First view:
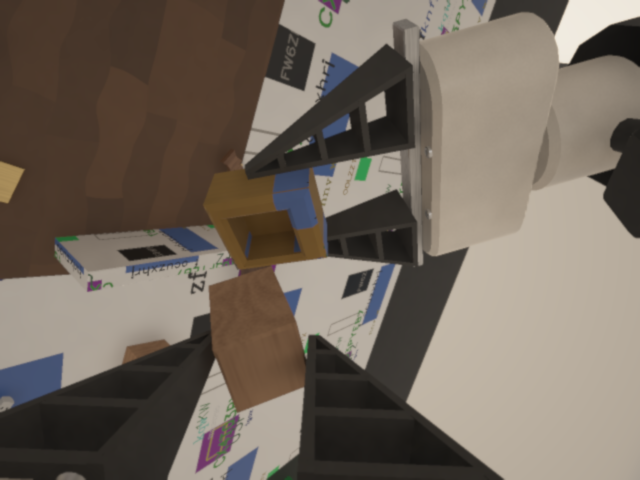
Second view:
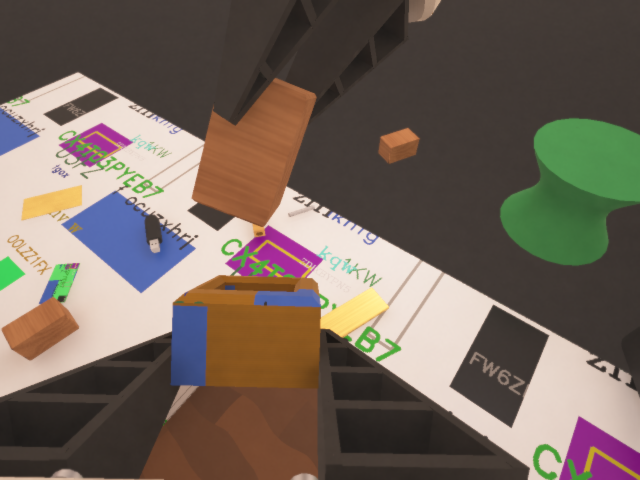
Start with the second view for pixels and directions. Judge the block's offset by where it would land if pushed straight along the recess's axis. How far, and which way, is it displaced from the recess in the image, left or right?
6.3 mm left
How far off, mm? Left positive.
6.3 mm
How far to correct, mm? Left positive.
-6.3 mm
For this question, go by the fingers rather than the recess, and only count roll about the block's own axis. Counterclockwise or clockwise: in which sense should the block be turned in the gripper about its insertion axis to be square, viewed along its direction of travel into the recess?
Clockwise
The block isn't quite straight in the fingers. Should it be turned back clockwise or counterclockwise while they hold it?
It should be turned back clockwise, 14 degrees.
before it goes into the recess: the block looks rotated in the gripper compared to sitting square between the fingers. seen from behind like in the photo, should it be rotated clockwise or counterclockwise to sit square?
clockwise
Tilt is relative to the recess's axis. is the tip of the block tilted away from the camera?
yes
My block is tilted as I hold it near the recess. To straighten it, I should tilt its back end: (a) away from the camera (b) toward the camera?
a
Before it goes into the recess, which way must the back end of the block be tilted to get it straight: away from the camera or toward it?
The back end must be tilted 25° away from the camera.
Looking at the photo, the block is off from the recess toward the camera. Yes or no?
No
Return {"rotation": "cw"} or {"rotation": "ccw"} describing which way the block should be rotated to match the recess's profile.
{"rotation": "ccw"}
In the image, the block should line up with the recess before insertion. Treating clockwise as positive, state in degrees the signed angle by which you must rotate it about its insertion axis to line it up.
-3°
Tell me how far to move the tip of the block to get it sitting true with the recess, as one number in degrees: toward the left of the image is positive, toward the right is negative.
-14°
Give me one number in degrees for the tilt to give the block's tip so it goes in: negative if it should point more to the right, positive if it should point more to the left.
-14°
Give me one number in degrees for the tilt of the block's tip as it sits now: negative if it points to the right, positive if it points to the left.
+14°
